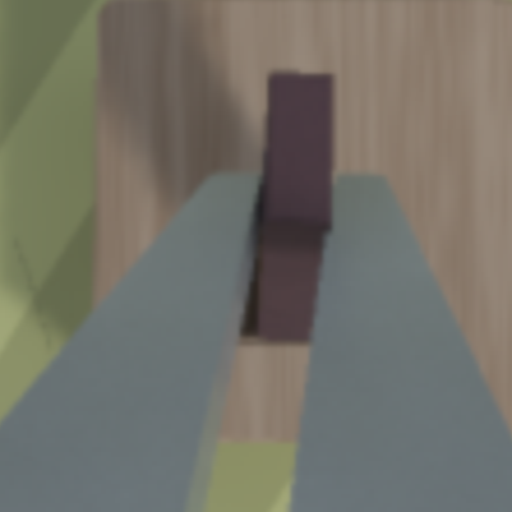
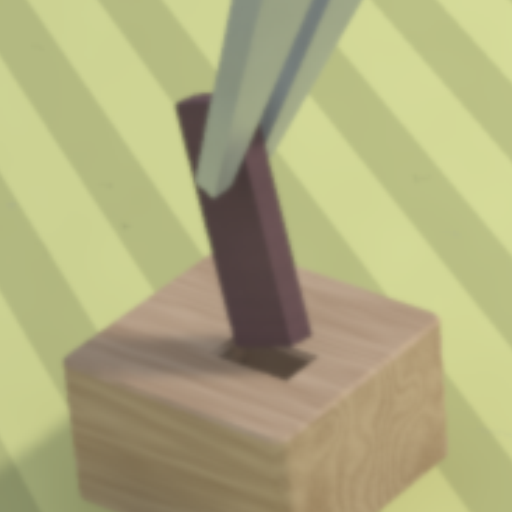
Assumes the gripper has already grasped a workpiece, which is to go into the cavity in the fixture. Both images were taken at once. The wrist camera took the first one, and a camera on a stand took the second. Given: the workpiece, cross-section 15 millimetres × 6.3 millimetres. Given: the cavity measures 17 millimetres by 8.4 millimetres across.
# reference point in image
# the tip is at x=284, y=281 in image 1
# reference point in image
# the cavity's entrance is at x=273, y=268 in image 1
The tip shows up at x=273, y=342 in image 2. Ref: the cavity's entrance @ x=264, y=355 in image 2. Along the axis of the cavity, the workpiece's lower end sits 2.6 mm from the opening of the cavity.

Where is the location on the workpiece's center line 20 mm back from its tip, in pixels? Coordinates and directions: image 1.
x=289, y=234
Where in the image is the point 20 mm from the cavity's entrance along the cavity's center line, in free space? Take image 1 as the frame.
x=256, y=274
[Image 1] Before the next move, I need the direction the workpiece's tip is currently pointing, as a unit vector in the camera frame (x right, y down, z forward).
[-0.13, 0.32, 0.94]
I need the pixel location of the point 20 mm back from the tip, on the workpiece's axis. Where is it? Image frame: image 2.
x=249, y=244
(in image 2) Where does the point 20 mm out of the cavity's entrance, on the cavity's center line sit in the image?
x=256, y=266
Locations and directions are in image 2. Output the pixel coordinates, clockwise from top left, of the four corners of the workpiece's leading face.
x=235, y=347, x=255, y=336, x=312, y=336, x=292, y=347
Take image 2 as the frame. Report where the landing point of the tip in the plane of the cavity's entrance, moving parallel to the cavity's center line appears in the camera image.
x=274, y=353
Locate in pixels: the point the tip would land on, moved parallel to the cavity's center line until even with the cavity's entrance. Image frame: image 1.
x=286, y=280
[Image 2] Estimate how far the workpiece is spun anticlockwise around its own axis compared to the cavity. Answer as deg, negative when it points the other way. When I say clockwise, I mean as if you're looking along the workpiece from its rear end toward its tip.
0
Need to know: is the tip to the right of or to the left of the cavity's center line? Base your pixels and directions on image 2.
right
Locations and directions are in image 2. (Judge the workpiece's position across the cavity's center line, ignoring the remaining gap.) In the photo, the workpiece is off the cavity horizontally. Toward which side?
The right side
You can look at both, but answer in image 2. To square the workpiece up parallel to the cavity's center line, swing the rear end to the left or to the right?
right
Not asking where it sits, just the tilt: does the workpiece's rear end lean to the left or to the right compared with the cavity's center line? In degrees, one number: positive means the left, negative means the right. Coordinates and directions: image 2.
9
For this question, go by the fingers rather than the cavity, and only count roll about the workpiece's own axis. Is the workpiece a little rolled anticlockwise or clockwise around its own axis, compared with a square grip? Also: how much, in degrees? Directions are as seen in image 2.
anticlockwise, 1°
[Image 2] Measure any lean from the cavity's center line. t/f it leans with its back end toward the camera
false
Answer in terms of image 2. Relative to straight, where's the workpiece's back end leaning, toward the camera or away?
It's leaning away from the camera.
